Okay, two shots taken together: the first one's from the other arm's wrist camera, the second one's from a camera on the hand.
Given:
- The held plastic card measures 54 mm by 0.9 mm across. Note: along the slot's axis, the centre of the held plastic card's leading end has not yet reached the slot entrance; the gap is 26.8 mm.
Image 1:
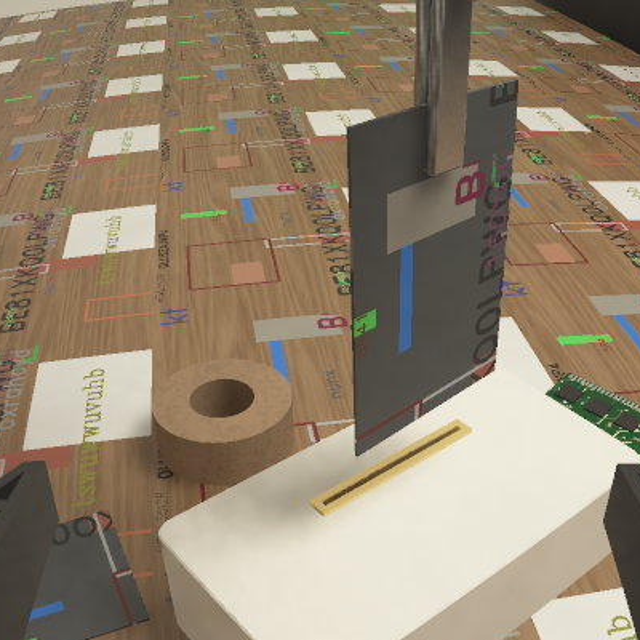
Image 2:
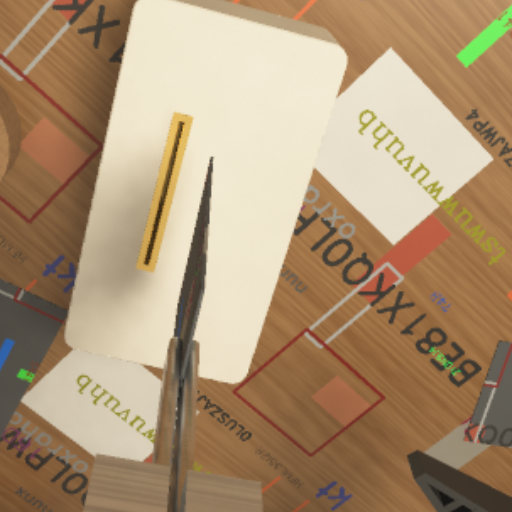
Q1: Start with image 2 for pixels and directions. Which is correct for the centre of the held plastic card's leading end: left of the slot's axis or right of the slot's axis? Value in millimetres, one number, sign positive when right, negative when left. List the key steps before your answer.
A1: Tip at (194,234), slot at (163,196)
Gap along the axis ≈ 26.8 mm
Pushed straight in, it lands at (196,205)
Its miss has a component of 34.3 px right
Scale that way ≈ 2.85 px/mm
Offset = 34.3 / 2.85 = 12.0 mm
Final answer: 12.0
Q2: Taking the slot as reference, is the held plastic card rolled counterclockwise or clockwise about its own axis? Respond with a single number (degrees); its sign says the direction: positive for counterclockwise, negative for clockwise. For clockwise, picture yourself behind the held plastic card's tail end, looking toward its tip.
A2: 2
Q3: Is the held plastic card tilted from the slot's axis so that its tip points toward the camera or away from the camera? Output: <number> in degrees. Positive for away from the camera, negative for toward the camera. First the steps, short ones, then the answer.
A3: Tip at (194,234)
50 mm back along its center line: (186,312)
If it were straight, that would be at (189,306)
The difference has a component of 6.3 px away from the camera
At about 3.34 px/mm, that's 6.3 / 3.34 = 1.9 mm
Its tail end leans asin(1.9 / 50) = 2° that way, so its tip points toward the camera
Final answer: -2
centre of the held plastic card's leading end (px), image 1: (429,410)
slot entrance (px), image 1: (395,462)
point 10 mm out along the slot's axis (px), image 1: (397,436)
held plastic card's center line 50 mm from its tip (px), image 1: (436,244)
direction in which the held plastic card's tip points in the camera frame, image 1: [0.03, 0.73, 0.68]
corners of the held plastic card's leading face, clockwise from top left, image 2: (209,160), (212,160), (180,301), (178,301)
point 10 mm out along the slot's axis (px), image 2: (161,206)
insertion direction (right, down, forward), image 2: [0.00, -0.39, 0.92]
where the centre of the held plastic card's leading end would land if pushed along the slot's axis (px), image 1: (422,484)
